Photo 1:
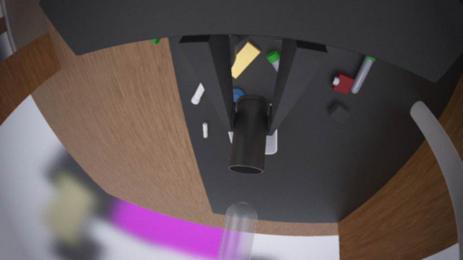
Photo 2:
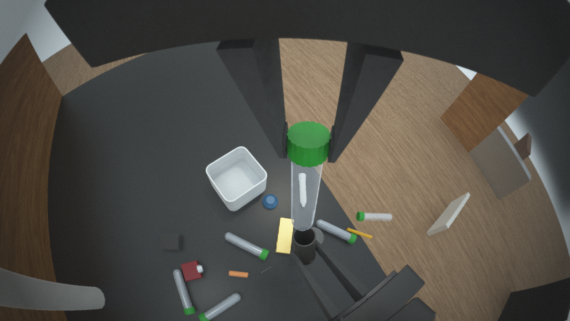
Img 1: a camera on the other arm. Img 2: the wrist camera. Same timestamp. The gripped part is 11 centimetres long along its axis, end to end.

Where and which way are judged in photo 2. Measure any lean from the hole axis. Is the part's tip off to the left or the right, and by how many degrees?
The left, 3°
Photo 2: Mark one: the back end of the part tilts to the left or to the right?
right
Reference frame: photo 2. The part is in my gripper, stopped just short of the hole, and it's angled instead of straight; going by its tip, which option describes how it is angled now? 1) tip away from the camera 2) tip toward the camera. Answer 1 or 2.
1
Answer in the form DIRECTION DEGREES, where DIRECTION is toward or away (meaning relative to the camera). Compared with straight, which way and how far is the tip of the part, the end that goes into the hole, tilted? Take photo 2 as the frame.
away 3
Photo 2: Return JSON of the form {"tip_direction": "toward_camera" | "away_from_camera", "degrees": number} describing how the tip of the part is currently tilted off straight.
{"tip_direction": "away_from_camera", "degrees": 3}
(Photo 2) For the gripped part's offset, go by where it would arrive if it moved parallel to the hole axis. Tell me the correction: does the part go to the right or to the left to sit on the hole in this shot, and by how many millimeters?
To the right, 2.2 millimeters
